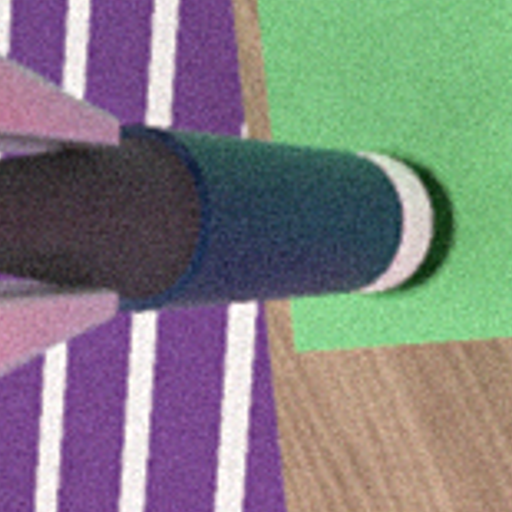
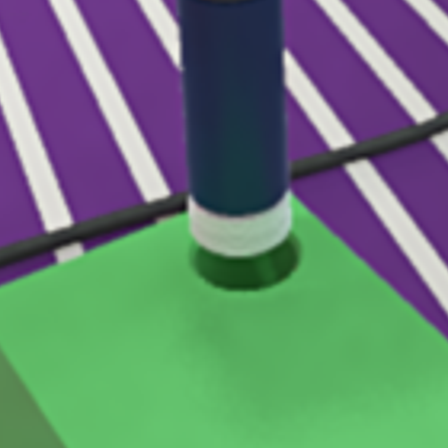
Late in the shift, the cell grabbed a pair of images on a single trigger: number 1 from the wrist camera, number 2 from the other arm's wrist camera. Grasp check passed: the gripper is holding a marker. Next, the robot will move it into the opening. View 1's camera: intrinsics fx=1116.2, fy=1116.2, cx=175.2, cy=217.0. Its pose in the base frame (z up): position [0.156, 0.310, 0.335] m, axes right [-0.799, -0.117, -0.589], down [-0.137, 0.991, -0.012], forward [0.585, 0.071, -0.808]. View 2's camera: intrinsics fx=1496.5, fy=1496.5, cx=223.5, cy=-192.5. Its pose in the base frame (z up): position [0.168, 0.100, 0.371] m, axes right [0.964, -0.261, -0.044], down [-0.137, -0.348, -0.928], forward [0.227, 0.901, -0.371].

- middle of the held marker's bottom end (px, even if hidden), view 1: [370, 222]
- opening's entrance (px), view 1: [385, 225]
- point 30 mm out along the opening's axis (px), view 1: [272, 223]
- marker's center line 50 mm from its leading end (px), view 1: [139, 218]
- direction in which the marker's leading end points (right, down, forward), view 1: [0.59, 0.01, 0.81]
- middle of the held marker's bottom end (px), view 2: [240, 227]
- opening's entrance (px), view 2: [245, 253]
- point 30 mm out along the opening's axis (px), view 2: [238, 114]
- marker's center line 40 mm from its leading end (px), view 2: [231, 35]
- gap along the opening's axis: 6.3 mm
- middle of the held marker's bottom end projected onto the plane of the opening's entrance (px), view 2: [242, 255]
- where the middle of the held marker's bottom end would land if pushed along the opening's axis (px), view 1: [390, 223]
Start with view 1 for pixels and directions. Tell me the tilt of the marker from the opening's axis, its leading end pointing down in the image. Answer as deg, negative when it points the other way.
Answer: 0.0
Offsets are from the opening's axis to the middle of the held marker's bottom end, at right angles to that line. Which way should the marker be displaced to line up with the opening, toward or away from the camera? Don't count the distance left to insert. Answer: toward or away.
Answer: away
